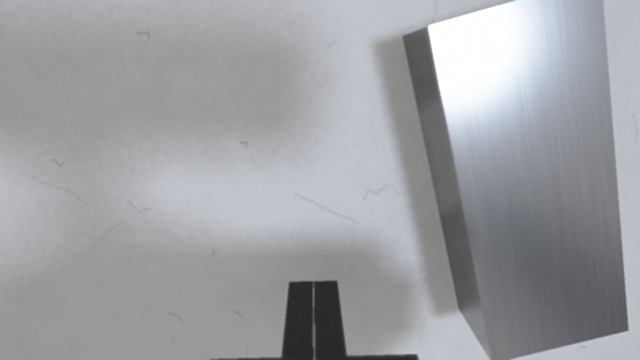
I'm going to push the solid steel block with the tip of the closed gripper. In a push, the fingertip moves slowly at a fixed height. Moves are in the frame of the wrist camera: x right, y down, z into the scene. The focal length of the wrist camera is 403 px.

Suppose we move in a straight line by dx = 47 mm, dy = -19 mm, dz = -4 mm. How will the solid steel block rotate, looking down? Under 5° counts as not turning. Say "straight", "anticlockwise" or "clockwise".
anticlockwise
